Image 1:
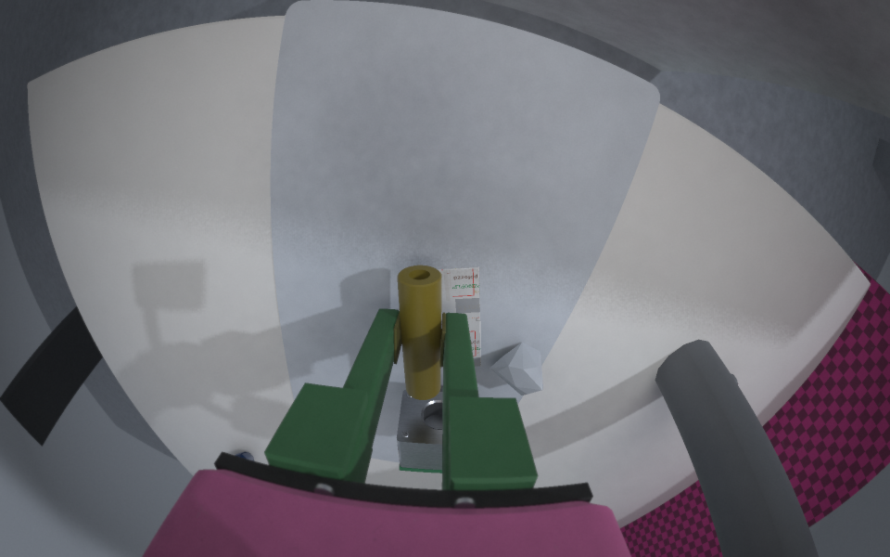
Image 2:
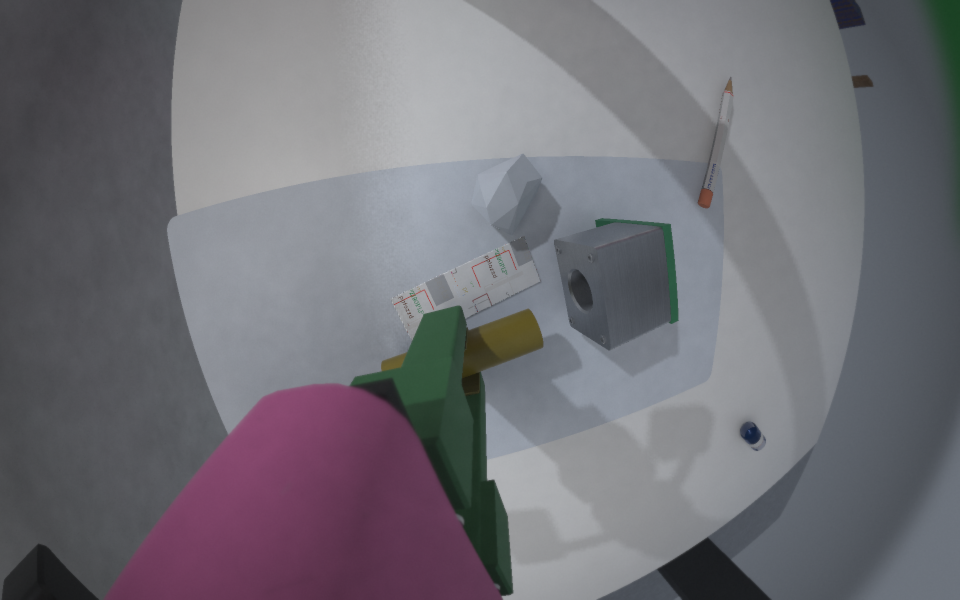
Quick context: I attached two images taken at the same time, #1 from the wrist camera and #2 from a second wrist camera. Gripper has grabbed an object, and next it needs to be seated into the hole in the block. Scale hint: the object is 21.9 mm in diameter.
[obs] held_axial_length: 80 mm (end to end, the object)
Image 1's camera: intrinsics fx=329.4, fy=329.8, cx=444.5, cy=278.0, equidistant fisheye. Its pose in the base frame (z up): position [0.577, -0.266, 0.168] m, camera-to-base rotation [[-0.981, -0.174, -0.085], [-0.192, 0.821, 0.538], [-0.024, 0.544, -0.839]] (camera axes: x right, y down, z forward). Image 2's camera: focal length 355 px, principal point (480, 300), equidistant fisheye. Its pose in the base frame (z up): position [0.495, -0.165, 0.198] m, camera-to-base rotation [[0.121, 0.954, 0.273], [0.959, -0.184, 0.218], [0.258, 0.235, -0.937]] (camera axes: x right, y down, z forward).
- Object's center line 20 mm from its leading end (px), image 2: (498, 341)
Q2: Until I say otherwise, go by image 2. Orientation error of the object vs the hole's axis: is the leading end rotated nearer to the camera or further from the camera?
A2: Nearer
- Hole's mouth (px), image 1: (439, 414)
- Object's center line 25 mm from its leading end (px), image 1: (422, 358)
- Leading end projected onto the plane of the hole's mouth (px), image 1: (422, 412)
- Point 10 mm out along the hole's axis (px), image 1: (439, 406)
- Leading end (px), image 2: (534, 328)
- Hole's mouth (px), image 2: (579, 291)
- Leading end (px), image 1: (423, 387)
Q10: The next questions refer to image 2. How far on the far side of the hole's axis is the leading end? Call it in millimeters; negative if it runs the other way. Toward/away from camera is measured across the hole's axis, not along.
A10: +5.6
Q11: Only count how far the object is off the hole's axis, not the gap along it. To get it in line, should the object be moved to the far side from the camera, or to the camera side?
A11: To the camera side, 5.6 mm.
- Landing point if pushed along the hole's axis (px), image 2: (581, 310)
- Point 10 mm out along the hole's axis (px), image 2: (563, 297)
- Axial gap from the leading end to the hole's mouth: 28.7 mm
